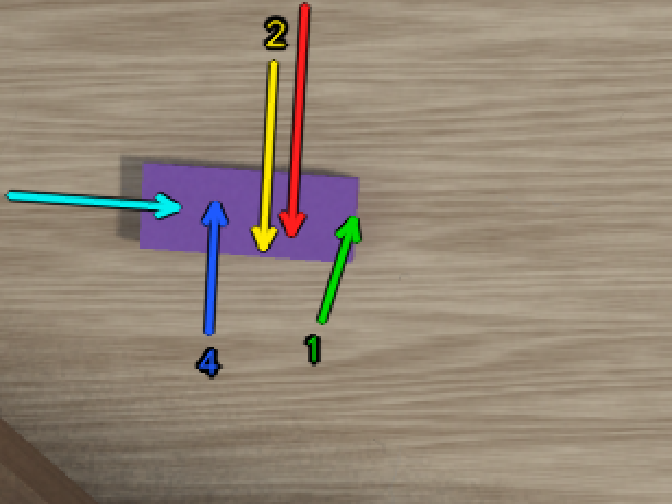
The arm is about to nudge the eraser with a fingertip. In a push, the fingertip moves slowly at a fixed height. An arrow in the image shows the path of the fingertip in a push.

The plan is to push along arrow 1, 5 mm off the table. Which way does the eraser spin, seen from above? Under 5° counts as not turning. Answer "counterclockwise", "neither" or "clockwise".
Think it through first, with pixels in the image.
The push goes from (321, 320) to (353, 220).
In the image, it goes mostly up.
The center of mass is at (251, 212).
The push's line passes right of the center of mass.
Pushing up, right of the center of mass, turns it counterclockwise.
Answer: counterclockwise
